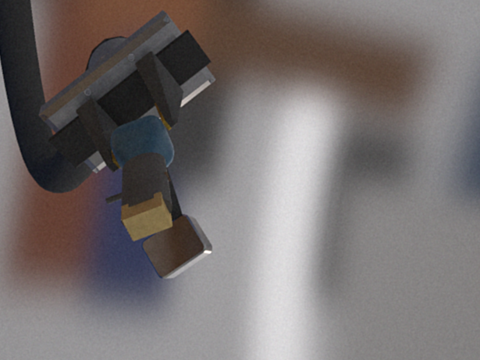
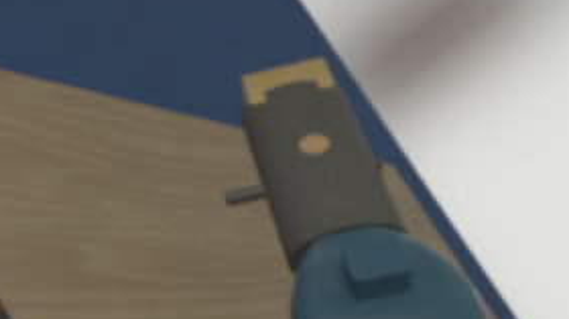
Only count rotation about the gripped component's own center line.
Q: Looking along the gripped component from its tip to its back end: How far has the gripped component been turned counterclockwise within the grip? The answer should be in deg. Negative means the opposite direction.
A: -16

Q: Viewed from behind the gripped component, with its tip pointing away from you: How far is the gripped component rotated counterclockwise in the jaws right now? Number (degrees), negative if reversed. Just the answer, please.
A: 16
